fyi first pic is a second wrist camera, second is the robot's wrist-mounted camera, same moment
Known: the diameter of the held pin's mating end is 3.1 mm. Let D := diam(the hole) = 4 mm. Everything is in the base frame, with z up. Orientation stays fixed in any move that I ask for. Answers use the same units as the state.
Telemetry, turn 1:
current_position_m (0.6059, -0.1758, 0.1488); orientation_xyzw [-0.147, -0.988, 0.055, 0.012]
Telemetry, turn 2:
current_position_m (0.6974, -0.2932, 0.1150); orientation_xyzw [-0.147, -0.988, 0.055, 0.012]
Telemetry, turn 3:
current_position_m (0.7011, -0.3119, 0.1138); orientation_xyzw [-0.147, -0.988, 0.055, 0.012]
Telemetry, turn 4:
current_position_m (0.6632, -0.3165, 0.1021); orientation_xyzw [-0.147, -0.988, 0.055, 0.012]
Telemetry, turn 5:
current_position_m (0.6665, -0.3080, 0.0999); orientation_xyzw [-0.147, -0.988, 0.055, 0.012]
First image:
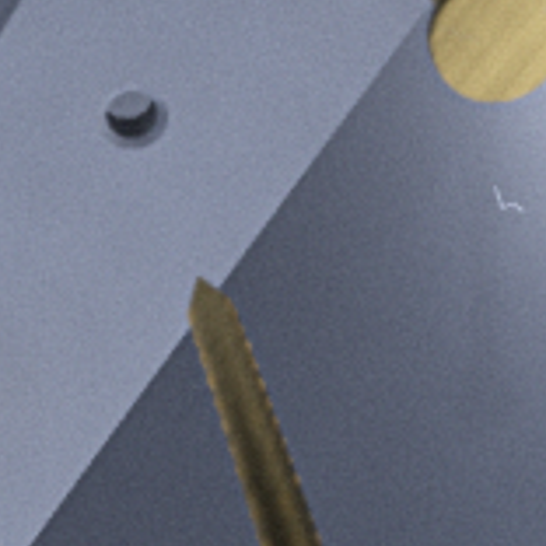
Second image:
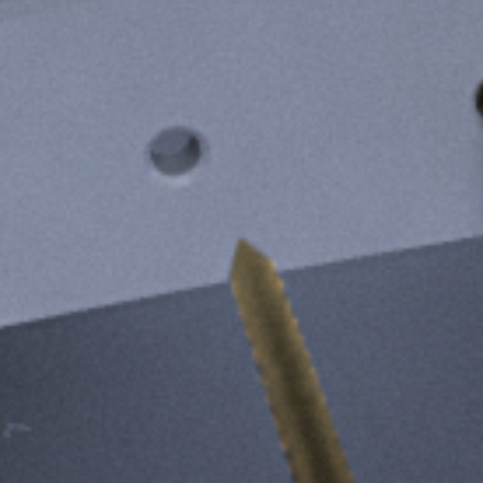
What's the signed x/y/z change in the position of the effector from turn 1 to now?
(0.0606, -0.1322, -0.0489)

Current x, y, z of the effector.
(0.6665, -0.3080, 0.0999)

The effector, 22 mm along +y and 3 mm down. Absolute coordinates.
(0.6665, -0.2860, 0.0969)
